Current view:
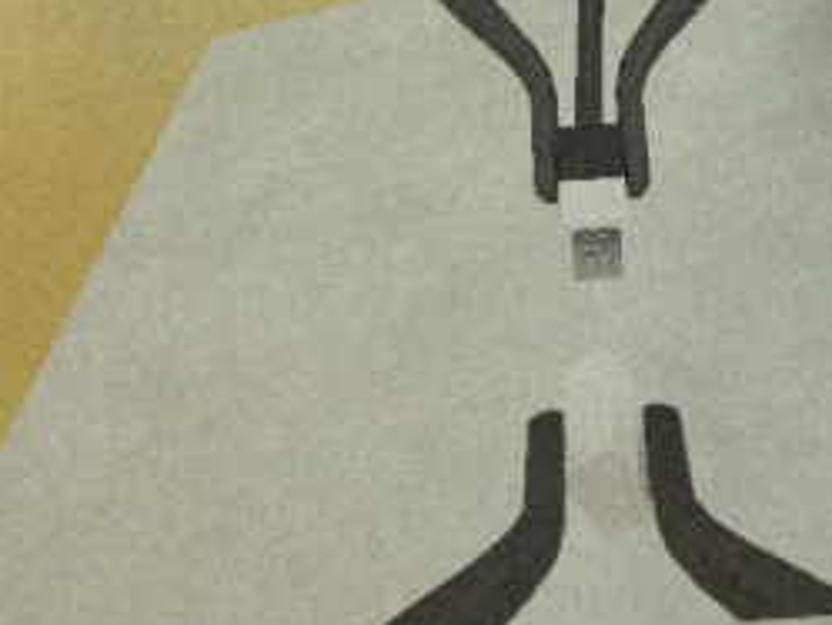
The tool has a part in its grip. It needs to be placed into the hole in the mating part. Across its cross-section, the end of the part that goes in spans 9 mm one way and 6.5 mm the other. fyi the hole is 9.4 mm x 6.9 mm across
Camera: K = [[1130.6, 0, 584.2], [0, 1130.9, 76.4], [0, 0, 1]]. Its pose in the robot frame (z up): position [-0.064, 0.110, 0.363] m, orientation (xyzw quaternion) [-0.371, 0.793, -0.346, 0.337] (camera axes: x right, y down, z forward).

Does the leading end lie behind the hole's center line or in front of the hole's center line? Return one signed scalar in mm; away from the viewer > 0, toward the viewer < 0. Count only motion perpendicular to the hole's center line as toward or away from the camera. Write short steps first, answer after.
Leading end at (604, 381), hole at (597, 254)
Gap along the axis ≈ 18.6 mm
Pushed straight in, it lands at (598, 283)
Its miss has a component of 29.1 px away from the viewer
Scale that way ≈ 5.36 px/mm
Offset = 29.1 / 5.36 = 5.4 mm
Final answer: 5.4
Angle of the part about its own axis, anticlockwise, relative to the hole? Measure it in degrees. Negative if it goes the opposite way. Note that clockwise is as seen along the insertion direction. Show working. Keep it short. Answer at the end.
Across its leading end, its midline runs from (584, 393) to (625, 369)
Matched to the hole, that would run from (579, 382) to (630, 380)
So it's rolled about 31° anticlockwise
Final answer: 31
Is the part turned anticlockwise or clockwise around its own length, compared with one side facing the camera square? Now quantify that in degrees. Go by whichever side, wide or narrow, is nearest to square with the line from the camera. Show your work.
Across its leading end, its midline runs from (584, 393) to (625, 369)
Square to the camera, that would run from (579, 382) to (630, 380)
So it's rolled about 32° anticlockwise
Final answer: 32° anticlockwise
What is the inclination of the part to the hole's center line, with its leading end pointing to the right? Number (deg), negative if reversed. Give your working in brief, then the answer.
Leading end at (604, 381)
20 mm back along its center line: (608, 487)
If it were straight, that would be at (613, 513)
The difference has a component of 3.3 px to the left
At about 8.81 px/mm, that's 3.3 / 8.81 = 0.4 mm
Its tail end leans asin(0.4 / 20) = 1° that way, so its leading end points to the right
Final answer: 1
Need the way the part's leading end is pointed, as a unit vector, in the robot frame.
[0.87, -0.44, -0.22]
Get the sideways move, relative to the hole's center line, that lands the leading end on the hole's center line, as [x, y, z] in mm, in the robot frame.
[-0.5, -1.2, 5.3]
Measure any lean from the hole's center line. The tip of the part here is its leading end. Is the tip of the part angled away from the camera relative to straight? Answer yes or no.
yes
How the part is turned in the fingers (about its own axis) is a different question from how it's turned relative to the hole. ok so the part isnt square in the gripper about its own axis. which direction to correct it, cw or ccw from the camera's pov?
cw
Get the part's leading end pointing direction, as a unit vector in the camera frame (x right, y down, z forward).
[-0.01, -0.35, 0.94]
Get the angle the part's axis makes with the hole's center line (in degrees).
12
